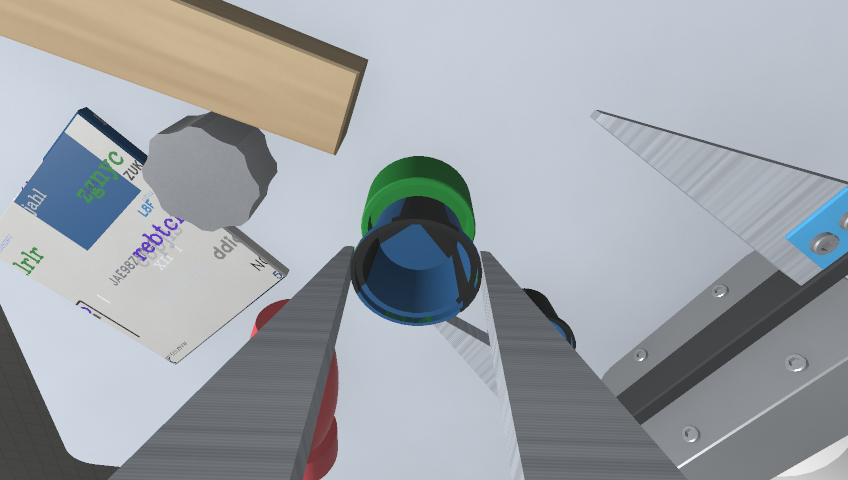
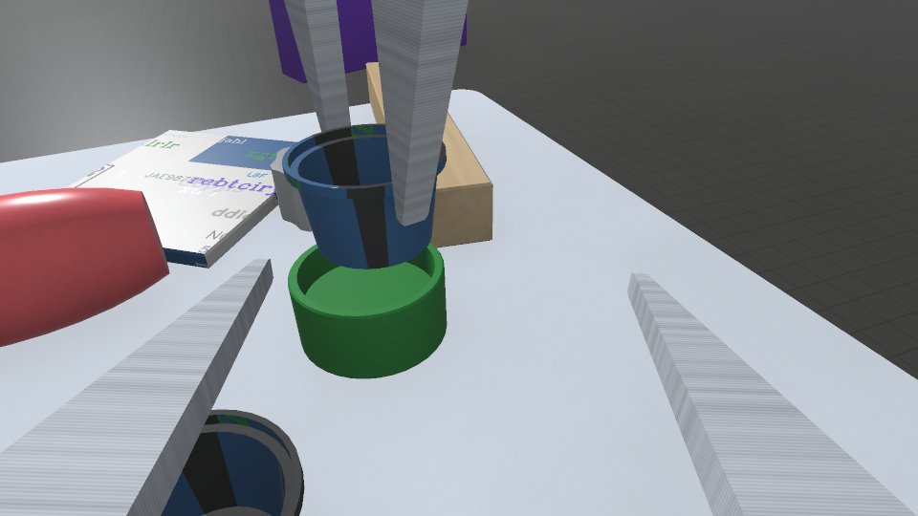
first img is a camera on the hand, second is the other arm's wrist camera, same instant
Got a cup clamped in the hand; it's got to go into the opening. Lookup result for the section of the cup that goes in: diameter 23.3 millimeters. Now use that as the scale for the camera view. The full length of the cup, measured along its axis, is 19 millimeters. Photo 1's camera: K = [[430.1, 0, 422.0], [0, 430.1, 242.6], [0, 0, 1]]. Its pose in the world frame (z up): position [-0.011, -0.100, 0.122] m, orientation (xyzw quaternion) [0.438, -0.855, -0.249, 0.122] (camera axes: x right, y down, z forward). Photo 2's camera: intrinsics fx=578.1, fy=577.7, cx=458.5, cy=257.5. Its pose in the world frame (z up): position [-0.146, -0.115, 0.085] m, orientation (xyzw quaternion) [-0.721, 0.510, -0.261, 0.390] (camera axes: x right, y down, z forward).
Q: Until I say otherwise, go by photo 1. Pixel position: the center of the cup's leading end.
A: (418, 235)
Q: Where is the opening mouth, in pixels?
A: (418, 231)
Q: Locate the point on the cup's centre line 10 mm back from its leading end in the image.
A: (417, 255)
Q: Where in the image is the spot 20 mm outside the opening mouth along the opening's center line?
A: (416, 272)
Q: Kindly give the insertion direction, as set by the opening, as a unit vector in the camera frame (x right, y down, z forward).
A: [0.01, -0.53, 0.85]
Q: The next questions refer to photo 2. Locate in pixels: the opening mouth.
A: (366, 267)
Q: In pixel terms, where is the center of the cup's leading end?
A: (375, 237)
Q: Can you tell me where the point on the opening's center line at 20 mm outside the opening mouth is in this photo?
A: (355, 181)
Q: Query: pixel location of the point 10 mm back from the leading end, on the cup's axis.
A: (370, 193)
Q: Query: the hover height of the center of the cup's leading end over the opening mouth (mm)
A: 6.6
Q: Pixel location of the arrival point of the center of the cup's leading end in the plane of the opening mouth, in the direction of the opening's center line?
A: (378, 263)
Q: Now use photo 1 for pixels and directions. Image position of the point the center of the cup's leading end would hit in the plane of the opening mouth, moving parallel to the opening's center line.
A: (418, 223)
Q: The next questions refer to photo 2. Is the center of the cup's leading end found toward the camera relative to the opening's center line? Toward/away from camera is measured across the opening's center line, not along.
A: No
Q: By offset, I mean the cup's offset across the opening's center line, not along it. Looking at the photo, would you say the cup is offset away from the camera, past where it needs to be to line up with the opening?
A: Yes
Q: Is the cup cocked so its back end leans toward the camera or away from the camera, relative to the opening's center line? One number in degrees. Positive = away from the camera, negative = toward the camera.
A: 1
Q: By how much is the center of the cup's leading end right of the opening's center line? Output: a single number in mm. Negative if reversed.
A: 2.5
